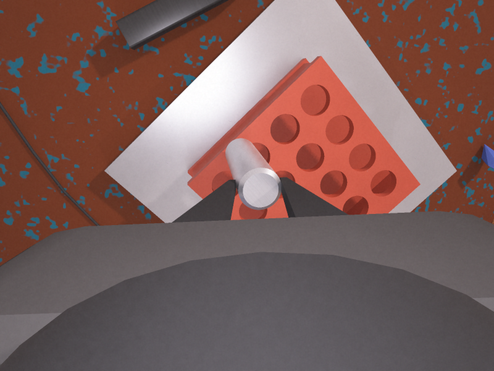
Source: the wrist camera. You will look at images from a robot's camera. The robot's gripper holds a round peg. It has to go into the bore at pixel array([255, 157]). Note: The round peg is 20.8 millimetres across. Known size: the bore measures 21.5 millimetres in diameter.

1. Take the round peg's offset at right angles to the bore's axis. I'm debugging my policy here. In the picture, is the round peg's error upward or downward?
Upward

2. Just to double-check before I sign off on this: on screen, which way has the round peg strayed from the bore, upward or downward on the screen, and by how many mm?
Upward, 5.3 mm

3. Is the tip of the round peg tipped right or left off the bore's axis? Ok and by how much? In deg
1° right

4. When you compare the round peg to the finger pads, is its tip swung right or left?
Left
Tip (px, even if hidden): (240, 152)
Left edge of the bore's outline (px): (240, 158)
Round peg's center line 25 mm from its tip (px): (244, 161)
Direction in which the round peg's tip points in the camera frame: [-0.13, -0.30, 0.95]

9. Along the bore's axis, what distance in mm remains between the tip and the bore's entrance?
Unclear at this size: about 0 to 22 mm. A closer look would help.
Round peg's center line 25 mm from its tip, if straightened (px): (245, 161)
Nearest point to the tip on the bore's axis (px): (257, 159)
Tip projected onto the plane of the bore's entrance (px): (238, 150)
